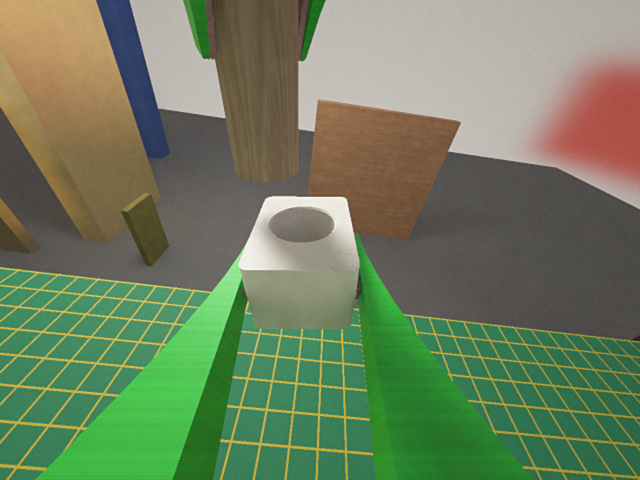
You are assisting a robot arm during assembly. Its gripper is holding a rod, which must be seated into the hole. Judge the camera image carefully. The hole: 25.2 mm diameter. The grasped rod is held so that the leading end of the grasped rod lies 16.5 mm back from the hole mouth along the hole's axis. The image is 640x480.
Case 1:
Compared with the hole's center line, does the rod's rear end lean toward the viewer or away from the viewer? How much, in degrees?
5° toward

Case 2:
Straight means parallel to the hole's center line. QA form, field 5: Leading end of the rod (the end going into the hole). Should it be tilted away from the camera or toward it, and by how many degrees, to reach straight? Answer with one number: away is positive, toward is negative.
-5°

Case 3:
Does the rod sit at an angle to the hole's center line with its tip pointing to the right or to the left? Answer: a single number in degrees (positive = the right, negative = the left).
-2

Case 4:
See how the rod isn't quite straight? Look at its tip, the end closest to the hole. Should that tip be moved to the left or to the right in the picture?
Right

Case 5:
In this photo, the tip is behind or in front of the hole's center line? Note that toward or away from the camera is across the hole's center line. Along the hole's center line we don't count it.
Behind

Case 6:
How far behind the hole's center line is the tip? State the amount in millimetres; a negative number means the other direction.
+16.3

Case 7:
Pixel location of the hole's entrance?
(302, 222)

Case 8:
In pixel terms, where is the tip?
(267, 168)

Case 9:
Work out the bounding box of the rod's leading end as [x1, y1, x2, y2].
[235, 156, 298, 182]

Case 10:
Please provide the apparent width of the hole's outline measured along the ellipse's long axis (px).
64

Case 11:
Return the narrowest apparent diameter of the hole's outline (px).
34

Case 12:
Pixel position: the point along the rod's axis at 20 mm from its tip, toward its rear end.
(262, 112)

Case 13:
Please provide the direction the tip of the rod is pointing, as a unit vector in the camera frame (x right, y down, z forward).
[-0.06, 0.76, 0.65]

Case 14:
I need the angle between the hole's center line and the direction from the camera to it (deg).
58

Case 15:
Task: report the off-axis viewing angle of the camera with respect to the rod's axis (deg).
67

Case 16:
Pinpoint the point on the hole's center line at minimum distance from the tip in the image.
(301, 182)

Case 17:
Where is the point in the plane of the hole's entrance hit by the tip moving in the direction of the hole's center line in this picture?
(272, 205)
